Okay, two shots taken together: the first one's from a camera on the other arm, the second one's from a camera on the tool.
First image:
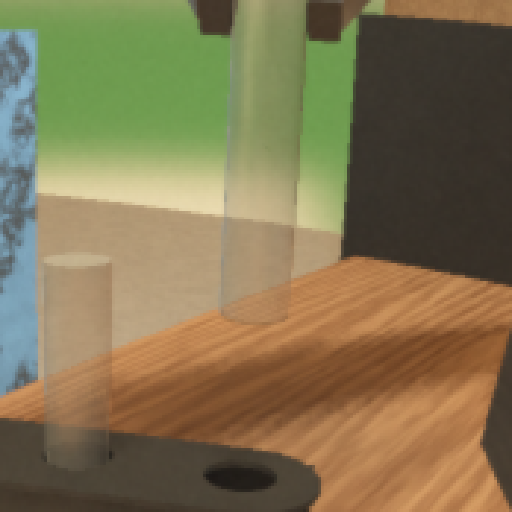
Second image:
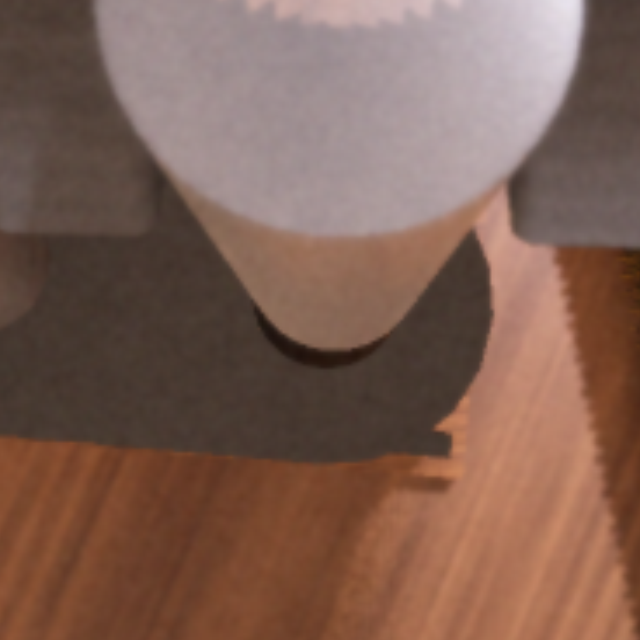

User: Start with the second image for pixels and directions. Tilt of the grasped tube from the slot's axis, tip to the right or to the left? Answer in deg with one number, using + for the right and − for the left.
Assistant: 0

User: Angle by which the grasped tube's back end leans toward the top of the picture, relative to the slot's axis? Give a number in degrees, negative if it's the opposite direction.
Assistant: 0
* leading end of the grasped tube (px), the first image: [253, 316]
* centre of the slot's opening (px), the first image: [240, 475]
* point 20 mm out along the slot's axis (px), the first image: [245, 400]
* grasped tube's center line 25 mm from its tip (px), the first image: [259, 211]
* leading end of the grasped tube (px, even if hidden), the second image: [335, 264]
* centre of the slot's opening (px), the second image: [327, 292]
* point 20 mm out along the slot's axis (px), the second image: [327, 278]
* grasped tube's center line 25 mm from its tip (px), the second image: [336, 233]
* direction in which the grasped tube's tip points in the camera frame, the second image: [-0.08, 0.12, 0.99]
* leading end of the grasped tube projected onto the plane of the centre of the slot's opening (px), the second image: [334, 296]
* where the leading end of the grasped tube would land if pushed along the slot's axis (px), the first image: [243, 476]
